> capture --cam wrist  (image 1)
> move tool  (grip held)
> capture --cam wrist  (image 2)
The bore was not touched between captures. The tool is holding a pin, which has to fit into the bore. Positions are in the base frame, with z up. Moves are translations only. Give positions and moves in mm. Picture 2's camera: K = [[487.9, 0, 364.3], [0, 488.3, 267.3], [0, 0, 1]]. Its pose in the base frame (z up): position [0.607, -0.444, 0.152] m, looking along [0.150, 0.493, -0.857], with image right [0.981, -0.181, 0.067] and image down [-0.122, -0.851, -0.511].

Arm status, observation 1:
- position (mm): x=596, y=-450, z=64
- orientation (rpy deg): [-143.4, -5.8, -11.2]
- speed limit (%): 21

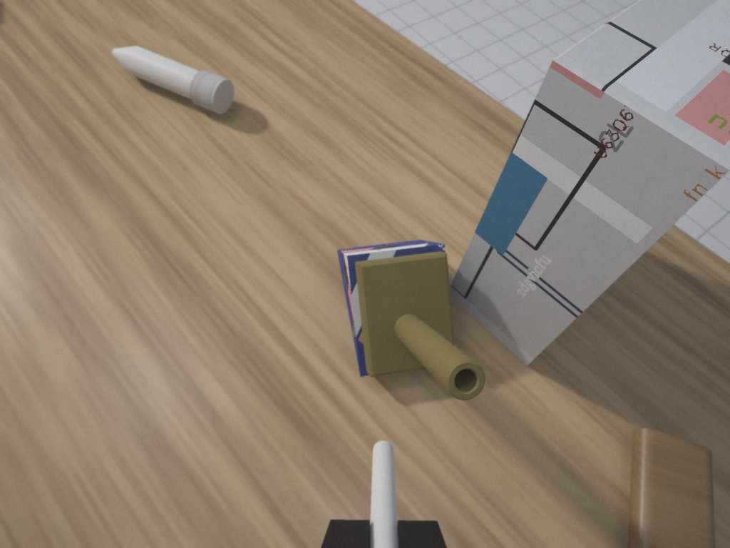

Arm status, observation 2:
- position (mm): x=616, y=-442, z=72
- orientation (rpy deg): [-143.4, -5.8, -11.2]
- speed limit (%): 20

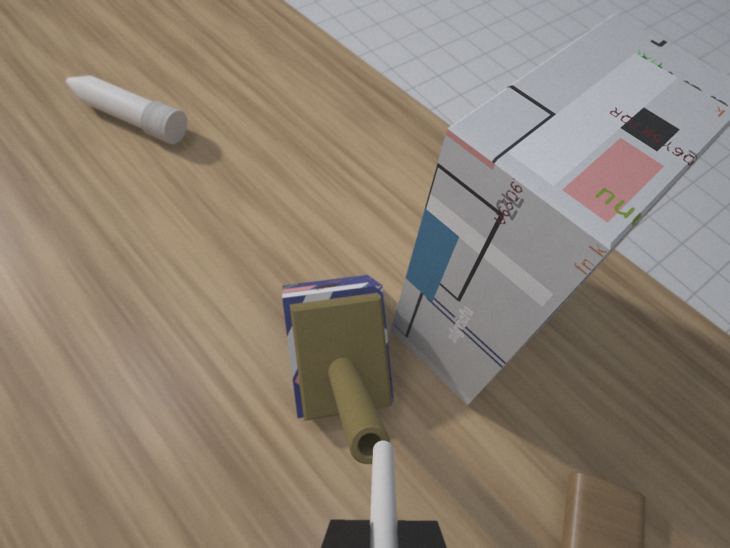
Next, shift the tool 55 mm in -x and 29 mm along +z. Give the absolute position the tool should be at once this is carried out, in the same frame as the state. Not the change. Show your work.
Now at x=616, y=-442, z=72
Move by x=-55, y=0, z=29
x: 616 - 55 = 561
y: -442 + 0 = -442
z: 72 + 29 = 101
So: x=561, y=-442, z=101
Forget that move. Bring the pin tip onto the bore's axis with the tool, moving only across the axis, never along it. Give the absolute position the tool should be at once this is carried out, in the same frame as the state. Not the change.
x=614, y=-442, z=72
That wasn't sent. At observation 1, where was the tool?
x=596, y=-450, z=64
